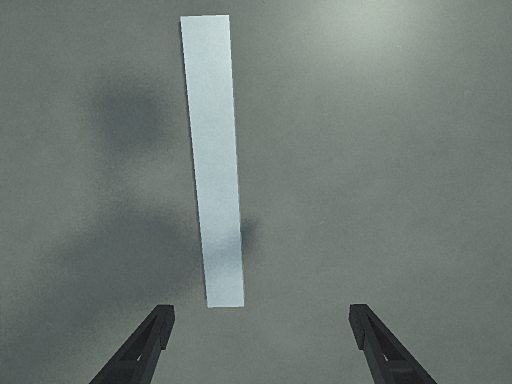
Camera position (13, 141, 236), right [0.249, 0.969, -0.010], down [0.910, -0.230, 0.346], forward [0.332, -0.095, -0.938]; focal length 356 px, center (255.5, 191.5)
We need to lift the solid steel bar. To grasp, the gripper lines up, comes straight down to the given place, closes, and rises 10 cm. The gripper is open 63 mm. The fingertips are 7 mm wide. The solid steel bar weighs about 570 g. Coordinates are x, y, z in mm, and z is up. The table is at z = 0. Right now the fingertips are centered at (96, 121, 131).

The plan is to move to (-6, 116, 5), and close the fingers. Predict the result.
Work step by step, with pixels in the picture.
Open fingertips: (159, 40) and (264, 38)
Their height above the table: 5 mm
Way in: clear.
The fingers overlap it by 8 mm from their tips.
Width at the pads: 27 mm
Once gripped, the pads press on it head-on.
Weight: about 570 g
Center of mass: (217, 179), 88 mm horizontally from the middle of where it's gripped
That's more twist than the pads can resist.
Answer: It swings in the fingers, since they grip too far from its center of mass.

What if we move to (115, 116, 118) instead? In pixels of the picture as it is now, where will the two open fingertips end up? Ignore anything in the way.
(185, 330) and (337, 330)

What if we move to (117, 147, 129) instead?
(257, 341) and (424, 341)

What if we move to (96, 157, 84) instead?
(267, 232) and (399, 231)
